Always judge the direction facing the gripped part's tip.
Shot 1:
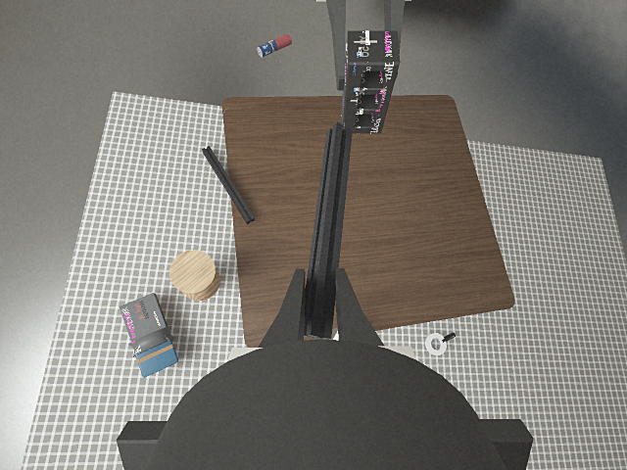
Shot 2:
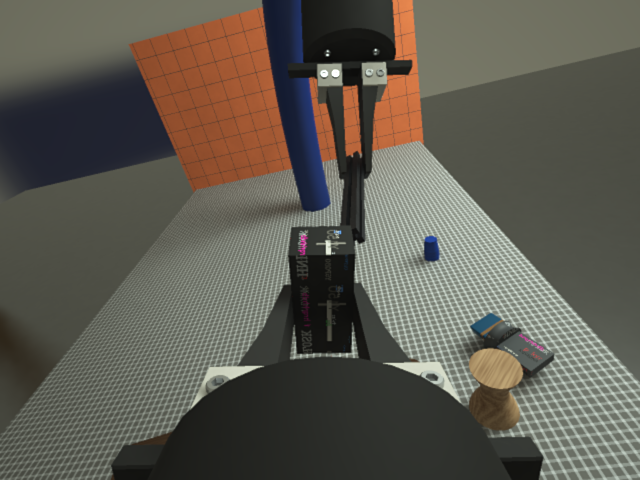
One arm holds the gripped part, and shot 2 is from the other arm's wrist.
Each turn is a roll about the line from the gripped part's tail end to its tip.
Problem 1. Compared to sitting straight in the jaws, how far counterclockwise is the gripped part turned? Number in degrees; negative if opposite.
+31.4
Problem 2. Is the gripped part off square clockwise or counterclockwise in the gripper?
counterclockwise
